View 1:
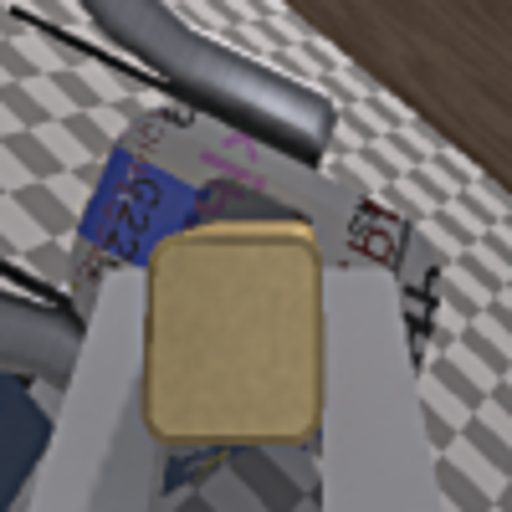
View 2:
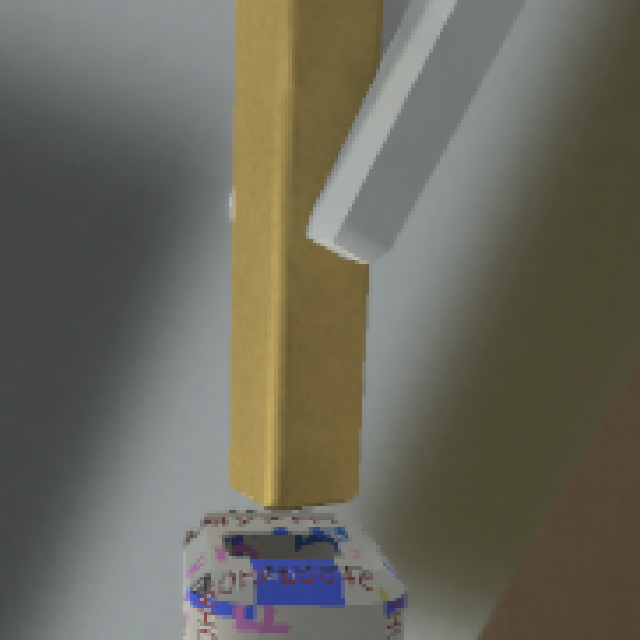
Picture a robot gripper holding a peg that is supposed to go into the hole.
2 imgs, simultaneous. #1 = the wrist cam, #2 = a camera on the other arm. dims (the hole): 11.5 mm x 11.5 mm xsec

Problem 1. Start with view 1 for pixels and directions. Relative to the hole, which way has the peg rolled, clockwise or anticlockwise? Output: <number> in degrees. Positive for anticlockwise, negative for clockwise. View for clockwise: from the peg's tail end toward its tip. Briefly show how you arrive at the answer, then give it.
Across its tip, its midline runs from (206, 288) to (311, 288)
Matched to the hole, that would run from (212, 263) to (307, 314)
So it's rolled about 24° anticlockwise
Answer: 24

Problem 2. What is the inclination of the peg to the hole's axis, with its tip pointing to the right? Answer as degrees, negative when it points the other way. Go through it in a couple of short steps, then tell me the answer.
Tip at (259, 288)
50 mm back along its center line: (238, 328)
If it were straight, that would be at (323, 385)
The difference has a component of 84.9 px to the left
At about 16.03 px/mm, that's 84.9 / 16.03 = 5.3 mm
Its tail end leans asin(5.3 / 50) = 6° that way, so its tip points to the right
Answer: 6

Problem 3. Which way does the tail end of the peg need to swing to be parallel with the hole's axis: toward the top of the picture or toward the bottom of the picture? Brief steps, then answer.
Tip at (259, 288)
50 mm back along its center line: (238, 328)
If it were straight, that would be at (323, 385)
The difference has a component of 57.9 px toward the top of the picture
At about 18.92 px/mm, that's 57.9 / 18.92 = 3.1 mm
Its tail end leans asin(3.1 / 50) = 4° that way, so its tip points toward the bottom of the picture
Answer: down

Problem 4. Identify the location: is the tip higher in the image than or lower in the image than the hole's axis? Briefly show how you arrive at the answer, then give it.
Tip at (259, 288), hole at (239, 260)
Gap along the axis ≈ 4.8 mm
Pushed straight in, it lands at (255, 282)
Its miss has a component of 22.7 px toward the bottom of the picture
Scale that way ≈ 12.42 px/mm
Offset = 22.7 / 12.42 = 1.8 mm
Answer: lower

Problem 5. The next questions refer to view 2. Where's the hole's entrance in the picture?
(282, 543)

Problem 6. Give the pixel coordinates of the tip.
(292, 493)

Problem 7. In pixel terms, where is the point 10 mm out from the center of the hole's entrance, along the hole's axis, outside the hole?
(285, 445)

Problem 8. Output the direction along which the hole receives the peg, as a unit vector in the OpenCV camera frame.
[0.00, 0.97, 0.26]

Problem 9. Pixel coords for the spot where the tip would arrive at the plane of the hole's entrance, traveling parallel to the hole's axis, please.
(290, 539)

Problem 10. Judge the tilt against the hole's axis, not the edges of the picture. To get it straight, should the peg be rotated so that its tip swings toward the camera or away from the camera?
Toward the camera

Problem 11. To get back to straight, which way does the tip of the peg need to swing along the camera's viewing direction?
Toward the camera
